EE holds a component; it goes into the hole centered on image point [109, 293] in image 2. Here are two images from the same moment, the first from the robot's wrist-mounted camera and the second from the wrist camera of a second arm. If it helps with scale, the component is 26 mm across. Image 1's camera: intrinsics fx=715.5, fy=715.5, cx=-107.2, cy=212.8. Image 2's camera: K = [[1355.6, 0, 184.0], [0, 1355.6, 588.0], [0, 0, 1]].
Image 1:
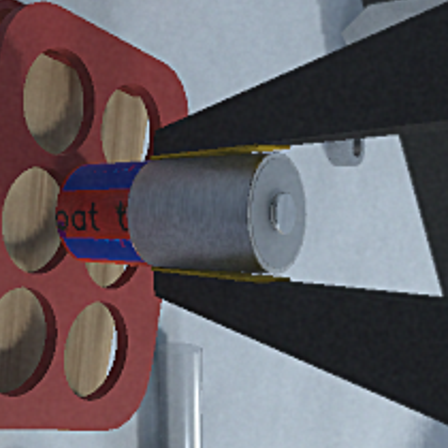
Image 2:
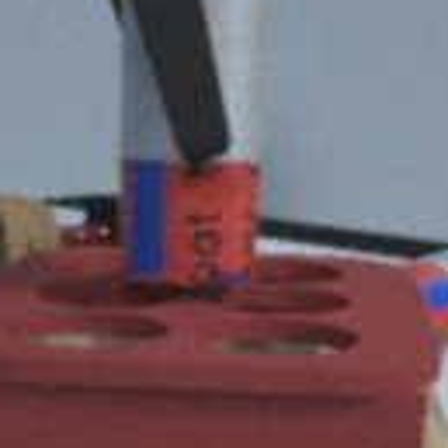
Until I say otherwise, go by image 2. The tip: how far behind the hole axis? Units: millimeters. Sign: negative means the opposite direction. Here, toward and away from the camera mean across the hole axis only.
3

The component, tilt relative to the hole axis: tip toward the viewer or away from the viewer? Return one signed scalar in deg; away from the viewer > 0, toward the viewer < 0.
-3.0

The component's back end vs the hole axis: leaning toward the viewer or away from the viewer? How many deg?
3.0 deg away

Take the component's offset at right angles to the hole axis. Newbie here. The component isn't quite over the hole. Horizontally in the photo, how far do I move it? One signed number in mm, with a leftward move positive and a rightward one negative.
+15 mm

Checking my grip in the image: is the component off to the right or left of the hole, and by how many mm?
Right, 15 mm
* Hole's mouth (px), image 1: (40, 220)
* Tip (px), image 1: (87, 213)
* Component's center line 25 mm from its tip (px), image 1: (172, 213)
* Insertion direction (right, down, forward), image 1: [-0.59, -0.05, 0.81]
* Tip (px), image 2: (187, 277)
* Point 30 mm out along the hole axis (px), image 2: (110, 126)
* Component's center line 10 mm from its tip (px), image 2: (188, 223)
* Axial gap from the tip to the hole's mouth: 3 mm
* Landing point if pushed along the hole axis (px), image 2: (186, 291)
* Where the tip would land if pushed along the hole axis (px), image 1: (79, 212)
